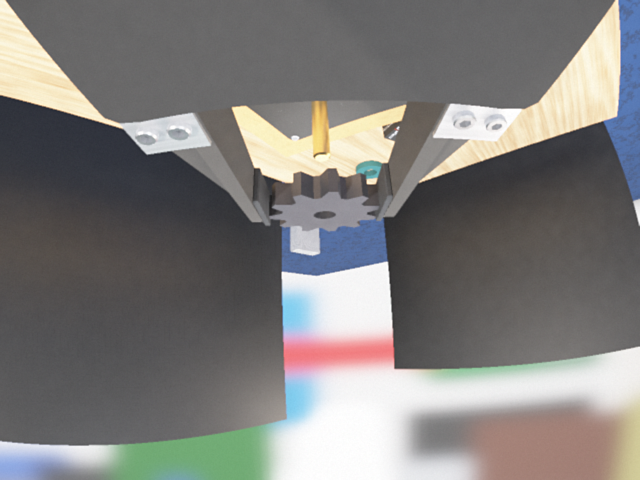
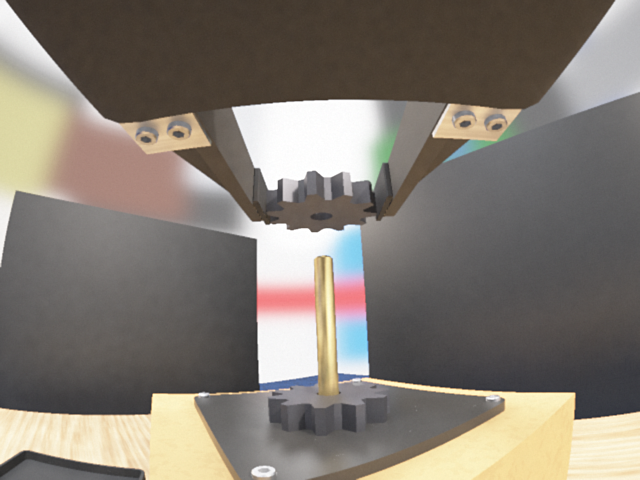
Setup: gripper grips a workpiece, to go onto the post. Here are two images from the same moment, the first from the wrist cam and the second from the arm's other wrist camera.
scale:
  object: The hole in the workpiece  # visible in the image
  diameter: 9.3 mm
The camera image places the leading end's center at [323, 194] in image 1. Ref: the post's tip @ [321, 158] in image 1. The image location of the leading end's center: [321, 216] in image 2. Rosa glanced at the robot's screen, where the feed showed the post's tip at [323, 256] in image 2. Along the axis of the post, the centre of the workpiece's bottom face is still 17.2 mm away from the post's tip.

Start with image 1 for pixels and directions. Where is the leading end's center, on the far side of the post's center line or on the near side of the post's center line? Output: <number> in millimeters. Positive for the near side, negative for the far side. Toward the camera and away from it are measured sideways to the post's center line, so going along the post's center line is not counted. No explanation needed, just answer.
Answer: -0.8
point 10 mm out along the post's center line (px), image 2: [322, 232]
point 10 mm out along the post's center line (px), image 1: [322, 178]
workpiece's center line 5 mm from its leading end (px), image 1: [324, 205]
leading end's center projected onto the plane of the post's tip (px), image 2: [323, 257]
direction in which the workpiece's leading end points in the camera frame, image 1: [-0.04, -0.96, 0.27]
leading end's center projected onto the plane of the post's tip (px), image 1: [322, 159]
